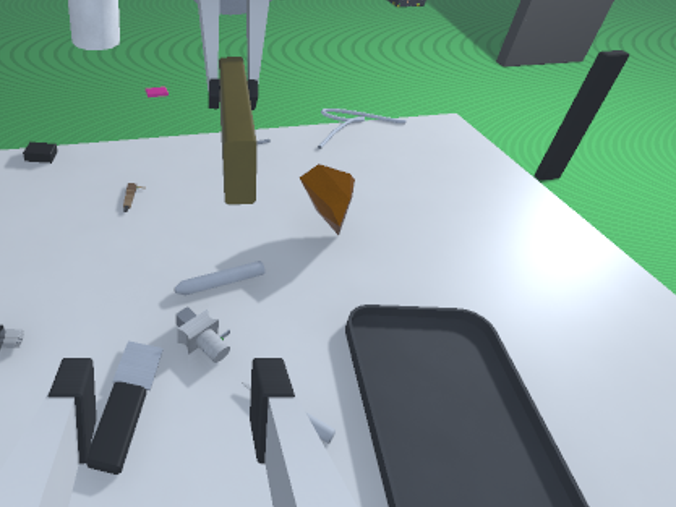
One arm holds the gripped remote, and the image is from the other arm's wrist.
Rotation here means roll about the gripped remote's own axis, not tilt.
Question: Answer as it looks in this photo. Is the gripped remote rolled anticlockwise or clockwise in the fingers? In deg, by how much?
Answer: Anticlockwise, 4°
